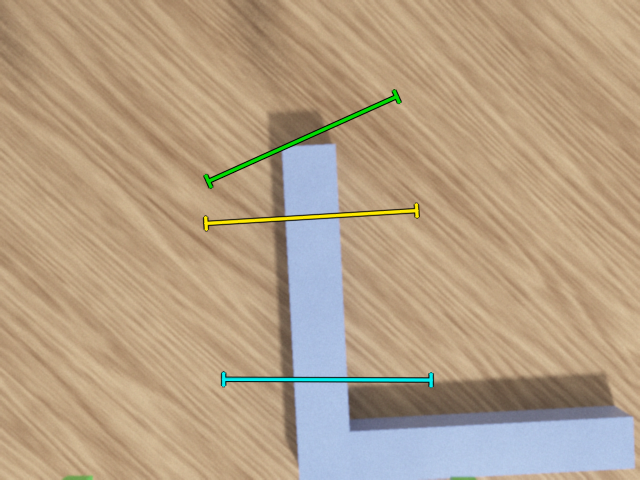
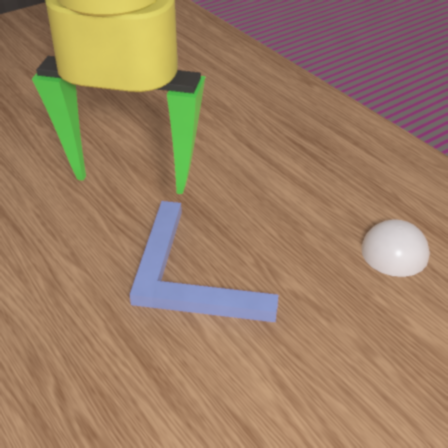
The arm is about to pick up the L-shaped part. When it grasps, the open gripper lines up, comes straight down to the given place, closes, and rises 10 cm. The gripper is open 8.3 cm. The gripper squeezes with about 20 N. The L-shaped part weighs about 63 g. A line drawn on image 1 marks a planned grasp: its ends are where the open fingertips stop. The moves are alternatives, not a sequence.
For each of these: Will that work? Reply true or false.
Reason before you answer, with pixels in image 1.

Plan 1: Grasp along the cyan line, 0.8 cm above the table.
Open fingertips: [223, 379] and [431, 380]
Way in: clear.
The fingers overlap it by 0.5 cm from their tips.
Width at the pads: 2.0 cm
Once gripped, the pads press on it head-on.
Weight: about 63 g
Center of mass: [395, 373], 3.0 cm horizontally from the middle of where it's gripped
The pads can hold that.
Answer: true

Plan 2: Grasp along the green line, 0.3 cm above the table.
Open fingertips: [208, 181] and [396, 96]
Way in: clear.
The fingers overlap it by 1.0 cm from their tips.
They meet a corner or a slope.
That's too steep for friction to hold.
Answer: false
